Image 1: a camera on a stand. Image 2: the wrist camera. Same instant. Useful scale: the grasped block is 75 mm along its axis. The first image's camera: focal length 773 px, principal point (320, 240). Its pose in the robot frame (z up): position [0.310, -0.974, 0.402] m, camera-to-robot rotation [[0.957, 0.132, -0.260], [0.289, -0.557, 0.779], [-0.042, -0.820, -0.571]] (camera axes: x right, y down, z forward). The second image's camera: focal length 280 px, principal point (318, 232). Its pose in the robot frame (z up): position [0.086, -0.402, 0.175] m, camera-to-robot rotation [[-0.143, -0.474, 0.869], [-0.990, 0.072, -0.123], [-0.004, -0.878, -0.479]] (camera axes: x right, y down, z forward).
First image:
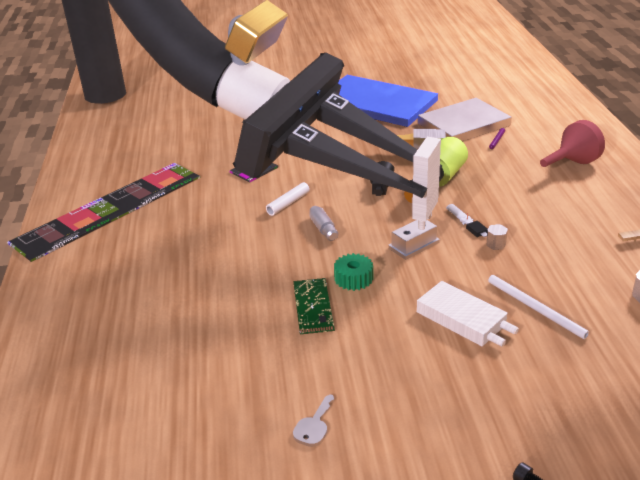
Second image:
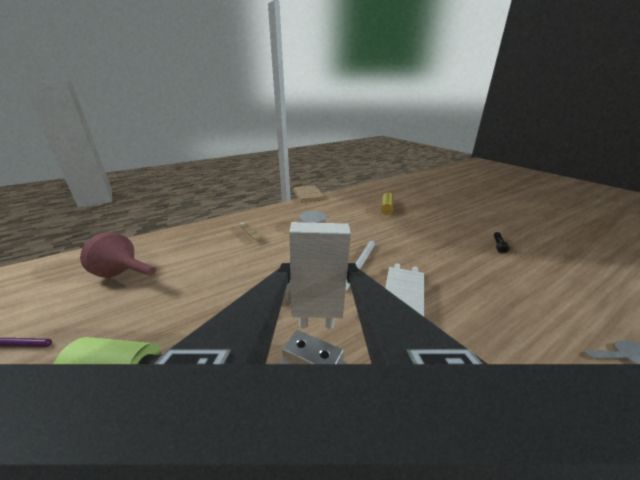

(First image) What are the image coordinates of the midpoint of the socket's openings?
(414, 228)

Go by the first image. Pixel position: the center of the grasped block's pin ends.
(424, 222)

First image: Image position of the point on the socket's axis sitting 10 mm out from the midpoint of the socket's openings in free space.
(414, 219)

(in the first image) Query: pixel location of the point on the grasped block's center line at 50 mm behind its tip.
(426, 173)

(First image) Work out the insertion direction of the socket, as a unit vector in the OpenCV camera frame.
[0.04, 0.82, 0.57]

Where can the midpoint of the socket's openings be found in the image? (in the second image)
(312, 348)

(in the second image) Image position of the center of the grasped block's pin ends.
(316, 325)

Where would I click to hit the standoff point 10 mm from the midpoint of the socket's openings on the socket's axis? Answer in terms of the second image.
(312, 338)

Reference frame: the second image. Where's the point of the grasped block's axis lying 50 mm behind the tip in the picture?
(318, 265)

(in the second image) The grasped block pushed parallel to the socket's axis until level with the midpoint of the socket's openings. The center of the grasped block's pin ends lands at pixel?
(316, 336)

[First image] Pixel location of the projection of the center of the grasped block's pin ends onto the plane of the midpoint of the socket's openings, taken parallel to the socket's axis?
(424, 232)

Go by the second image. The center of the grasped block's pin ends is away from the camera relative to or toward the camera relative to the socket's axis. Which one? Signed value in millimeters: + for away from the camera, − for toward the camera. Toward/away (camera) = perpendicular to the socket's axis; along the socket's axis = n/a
10.0

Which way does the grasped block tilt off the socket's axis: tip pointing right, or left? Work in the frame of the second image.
Left

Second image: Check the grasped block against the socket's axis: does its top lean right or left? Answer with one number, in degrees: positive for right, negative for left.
2

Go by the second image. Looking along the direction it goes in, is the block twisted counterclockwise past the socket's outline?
Yes.

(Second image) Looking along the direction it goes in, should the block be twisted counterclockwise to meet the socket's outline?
No.
